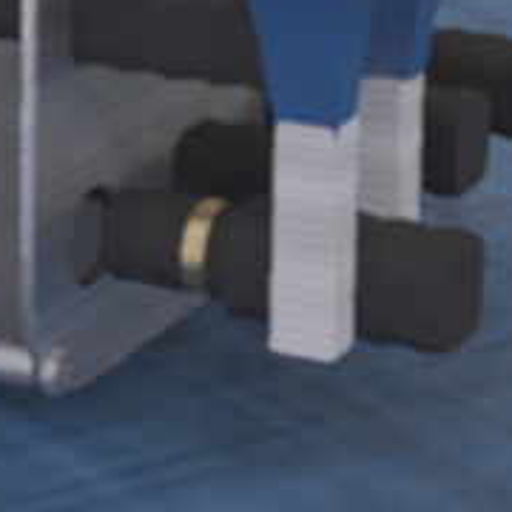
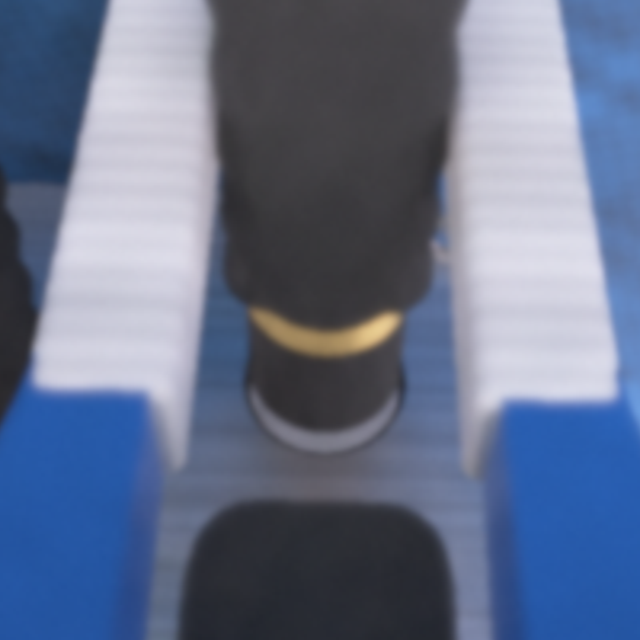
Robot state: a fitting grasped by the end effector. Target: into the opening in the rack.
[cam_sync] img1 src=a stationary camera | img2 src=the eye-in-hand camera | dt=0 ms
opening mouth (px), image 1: (93,235)
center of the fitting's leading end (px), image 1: (119,231)
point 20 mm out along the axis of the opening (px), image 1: (234,260)
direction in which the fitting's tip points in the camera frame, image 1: [-0.87, -0.10, 0.48]
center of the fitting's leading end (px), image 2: (325,367)
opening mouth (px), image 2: (324,379)
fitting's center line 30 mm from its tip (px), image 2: (332,114)
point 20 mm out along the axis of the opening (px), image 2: (328,232)
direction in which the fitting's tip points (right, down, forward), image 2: [-0.03, 0.72, 0.70]
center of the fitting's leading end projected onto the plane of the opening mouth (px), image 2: (324,392)
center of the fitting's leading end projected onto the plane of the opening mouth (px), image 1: (93,227)

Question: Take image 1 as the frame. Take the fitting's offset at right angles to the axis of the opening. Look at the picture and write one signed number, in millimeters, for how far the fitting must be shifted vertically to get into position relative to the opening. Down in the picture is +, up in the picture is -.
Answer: +1.1 mm

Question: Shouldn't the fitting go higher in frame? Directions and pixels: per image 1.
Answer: No

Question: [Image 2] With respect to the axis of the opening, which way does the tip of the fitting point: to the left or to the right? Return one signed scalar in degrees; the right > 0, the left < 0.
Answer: 0
